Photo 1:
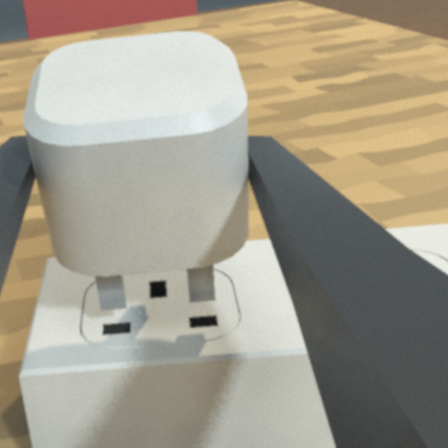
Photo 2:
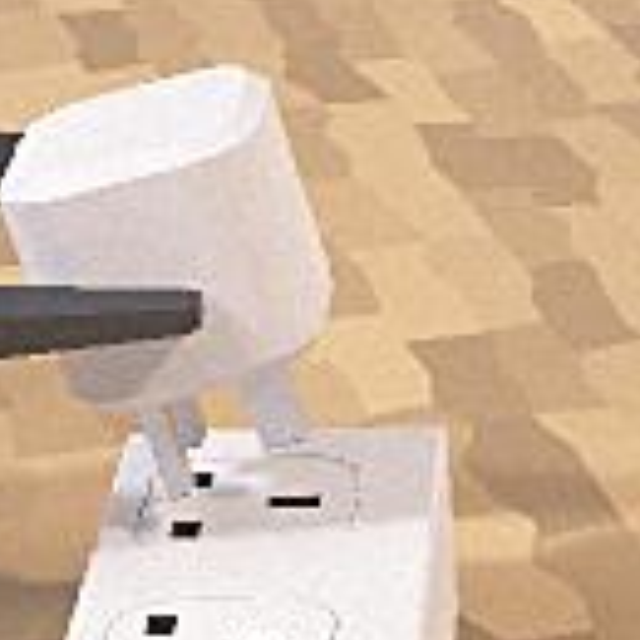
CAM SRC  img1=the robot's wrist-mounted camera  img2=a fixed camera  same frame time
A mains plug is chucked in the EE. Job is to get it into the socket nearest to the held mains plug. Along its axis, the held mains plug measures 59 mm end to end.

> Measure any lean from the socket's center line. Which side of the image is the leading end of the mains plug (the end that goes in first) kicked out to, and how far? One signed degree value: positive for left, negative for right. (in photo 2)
-13°
